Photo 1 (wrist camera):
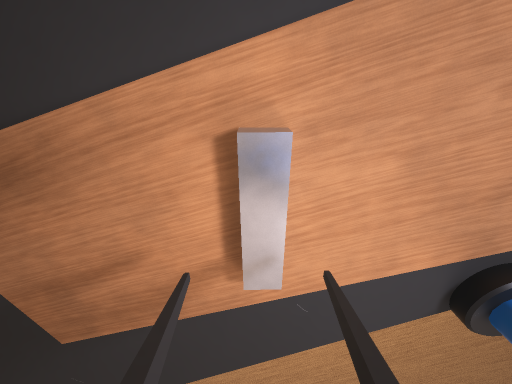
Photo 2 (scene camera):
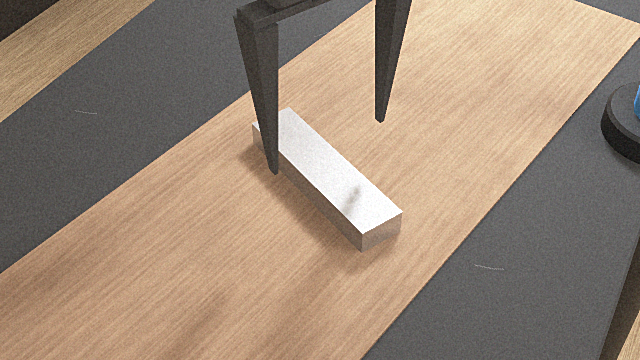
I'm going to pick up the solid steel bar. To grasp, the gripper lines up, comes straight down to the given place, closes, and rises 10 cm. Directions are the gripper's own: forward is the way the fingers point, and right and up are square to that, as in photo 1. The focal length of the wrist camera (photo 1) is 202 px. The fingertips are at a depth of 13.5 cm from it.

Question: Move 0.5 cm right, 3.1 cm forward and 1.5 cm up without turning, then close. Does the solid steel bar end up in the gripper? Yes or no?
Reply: No

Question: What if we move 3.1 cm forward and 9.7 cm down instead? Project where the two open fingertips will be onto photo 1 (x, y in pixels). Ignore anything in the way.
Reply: (213, 320) and (301, 319)

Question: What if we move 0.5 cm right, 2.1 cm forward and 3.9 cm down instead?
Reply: (209, 289) and (315, 287)

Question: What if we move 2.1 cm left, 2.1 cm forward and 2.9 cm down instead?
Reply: (176, 281) and (285, 279)

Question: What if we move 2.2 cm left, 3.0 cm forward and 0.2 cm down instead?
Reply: (173, 247) and (284, 245)

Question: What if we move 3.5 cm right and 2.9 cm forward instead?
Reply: (243, 245) and (355, 243)

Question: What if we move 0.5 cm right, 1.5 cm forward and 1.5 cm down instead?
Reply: (204, 274) and (321, 272)

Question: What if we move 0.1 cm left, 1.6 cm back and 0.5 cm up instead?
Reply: (179, 291) and (332, 288)

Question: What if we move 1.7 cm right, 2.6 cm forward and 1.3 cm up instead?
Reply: (219, 235) and (337, 233)
